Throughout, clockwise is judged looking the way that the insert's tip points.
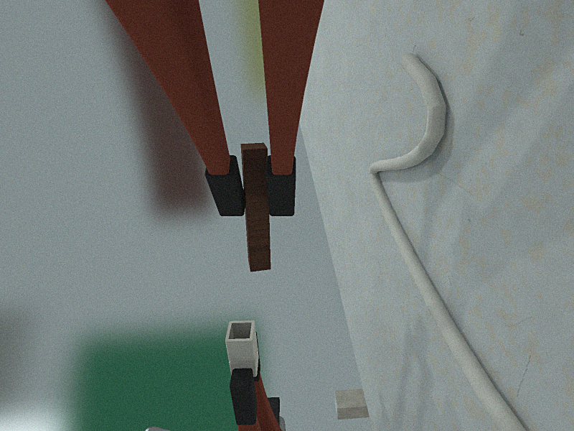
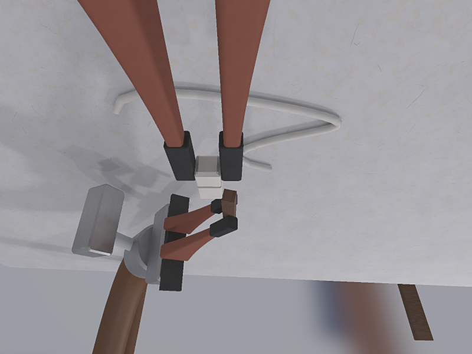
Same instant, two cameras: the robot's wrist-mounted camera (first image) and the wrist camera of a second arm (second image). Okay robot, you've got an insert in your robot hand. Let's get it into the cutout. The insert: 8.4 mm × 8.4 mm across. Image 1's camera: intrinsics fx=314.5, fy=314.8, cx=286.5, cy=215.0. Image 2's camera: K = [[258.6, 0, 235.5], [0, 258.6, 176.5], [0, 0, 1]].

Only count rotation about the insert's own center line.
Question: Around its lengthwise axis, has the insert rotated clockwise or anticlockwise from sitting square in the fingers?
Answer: Anticlockwise
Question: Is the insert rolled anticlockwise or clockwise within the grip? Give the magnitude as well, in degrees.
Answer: 12° anticlockwise
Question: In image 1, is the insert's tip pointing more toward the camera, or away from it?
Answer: Away
